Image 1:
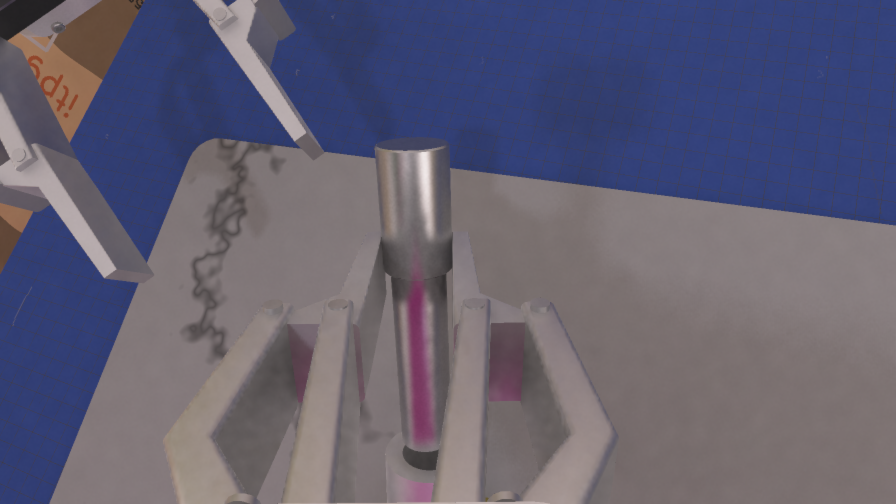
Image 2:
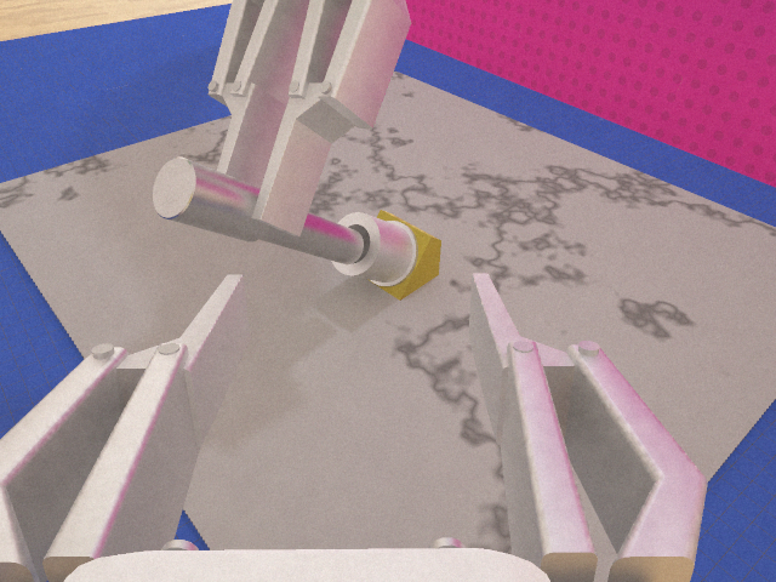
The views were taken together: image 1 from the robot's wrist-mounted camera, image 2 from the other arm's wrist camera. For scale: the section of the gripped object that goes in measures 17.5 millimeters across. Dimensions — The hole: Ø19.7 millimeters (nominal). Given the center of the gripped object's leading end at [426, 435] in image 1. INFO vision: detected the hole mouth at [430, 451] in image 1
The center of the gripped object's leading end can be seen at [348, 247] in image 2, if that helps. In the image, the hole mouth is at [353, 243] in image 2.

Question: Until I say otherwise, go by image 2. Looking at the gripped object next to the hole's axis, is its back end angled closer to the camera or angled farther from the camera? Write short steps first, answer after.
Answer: Tip at [348, 247]
50 mm back along its center line: [278, 223]
If it were straight, that would be at [275, 227]
The difference has a component of 2.4 px closer to the camera
At about 1.71 px/mm, that's 2.4 / 1.71 = 1.4 mm
Its back end leans asin(1.4 / 50) = 2° that way, so its tip points farther from the camera
Final answer: closer

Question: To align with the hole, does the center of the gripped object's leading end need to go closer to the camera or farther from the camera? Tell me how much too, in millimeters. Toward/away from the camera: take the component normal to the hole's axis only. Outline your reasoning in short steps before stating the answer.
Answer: Image 2: tip at [348, 247], hole at [353, 243]
Image 1: tip at [426, 435], hole at [430, 451]
Let g be the gap along the axis, d the offset away from image 2's camera, and s the offset downward in image 2
s ≈ 2.2 mm
In image 2 it looks 2.0 mm out along the axis: 0.62 g + 0.78 d = 2.0
In image 1 it looks 5.4 mm out along the axis: 0.79 g - 0.06 d + 0.61 s = 5.4
Solving: g = 5.0 mm, d = -1.4 mm
Final answer: farther, 1.4 mm

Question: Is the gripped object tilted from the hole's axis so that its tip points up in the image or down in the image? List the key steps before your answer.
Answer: Tip at [348, 247]
50 mm back along its center line: [278, 223]
If it were straight, that would be at [275, 227]
The difference has a component of 4.4 px up in the image
At about 2.41 px/mm, that's 4.4 / 2.41 = 1.8 mm
Its back end leans asin(1.8 / 50) = 2° that way, so its tip points down in the image
Final answer: down
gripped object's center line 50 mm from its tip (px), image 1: [420, 307]
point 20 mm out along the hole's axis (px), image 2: [328, 236]
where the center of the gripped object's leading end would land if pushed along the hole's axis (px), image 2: [355, 248]
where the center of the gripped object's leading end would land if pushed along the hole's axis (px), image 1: [427, 447]

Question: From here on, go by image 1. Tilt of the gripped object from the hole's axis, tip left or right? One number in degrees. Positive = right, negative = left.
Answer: 2

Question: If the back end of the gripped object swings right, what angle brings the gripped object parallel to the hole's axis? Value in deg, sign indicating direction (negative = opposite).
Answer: 2

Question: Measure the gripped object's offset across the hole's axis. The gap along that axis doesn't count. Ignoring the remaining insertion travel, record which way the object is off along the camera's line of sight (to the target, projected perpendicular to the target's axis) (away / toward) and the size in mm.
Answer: Away, 2.3 mm

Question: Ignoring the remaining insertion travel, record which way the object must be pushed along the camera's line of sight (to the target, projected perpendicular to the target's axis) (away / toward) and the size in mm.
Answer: Toward, 2.3 mm
